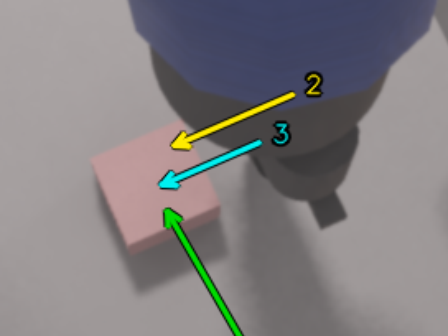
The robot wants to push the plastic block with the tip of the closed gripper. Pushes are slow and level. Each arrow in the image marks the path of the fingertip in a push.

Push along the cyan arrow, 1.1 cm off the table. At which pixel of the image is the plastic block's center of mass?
[155, 188]

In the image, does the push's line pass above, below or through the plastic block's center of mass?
Through it

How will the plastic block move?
It slides along with almost no turn.
